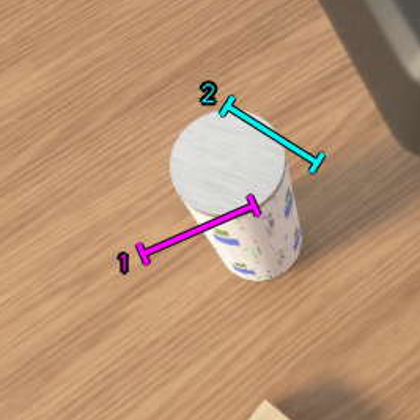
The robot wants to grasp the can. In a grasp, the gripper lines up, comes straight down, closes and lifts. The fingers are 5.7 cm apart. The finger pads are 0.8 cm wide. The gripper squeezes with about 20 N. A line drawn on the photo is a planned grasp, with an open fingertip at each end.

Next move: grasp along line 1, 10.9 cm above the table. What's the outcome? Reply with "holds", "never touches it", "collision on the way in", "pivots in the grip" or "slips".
collision on the way in
